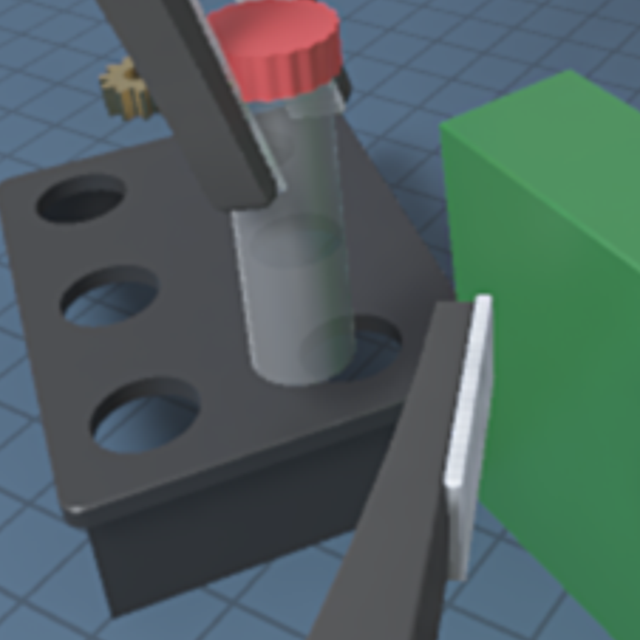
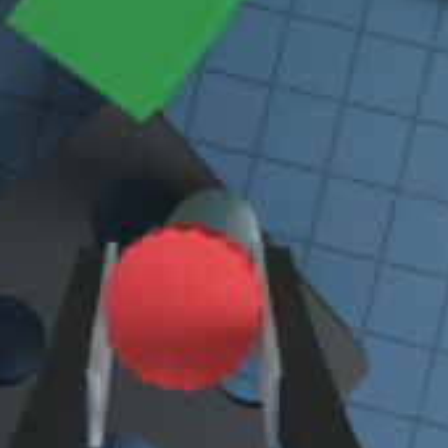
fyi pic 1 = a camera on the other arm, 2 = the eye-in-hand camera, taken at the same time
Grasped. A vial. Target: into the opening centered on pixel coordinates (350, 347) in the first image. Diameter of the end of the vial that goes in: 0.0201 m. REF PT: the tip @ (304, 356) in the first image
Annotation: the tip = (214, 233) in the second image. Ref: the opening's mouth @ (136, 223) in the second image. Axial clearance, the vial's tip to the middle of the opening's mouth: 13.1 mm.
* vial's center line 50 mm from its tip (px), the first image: (279, 136)
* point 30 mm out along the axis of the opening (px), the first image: (333, 232)
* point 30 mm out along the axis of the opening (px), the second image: (124, 247)
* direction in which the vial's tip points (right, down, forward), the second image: [0.10, 0.01, 0.99]
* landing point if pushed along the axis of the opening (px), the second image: (215, 224)
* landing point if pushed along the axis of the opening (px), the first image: (313, 406)
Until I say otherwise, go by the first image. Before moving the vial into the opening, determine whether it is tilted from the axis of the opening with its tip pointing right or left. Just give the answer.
left
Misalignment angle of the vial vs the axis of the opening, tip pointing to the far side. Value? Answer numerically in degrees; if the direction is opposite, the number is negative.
-2.5
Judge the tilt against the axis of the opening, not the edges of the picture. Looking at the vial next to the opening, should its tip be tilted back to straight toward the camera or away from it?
Its tip should be tilted back away from the camera.
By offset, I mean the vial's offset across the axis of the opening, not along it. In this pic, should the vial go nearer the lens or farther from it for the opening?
Farther
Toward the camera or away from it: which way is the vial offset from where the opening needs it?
Toward
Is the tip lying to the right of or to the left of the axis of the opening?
left
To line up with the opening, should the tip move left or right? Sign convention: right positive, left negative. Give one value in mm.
9
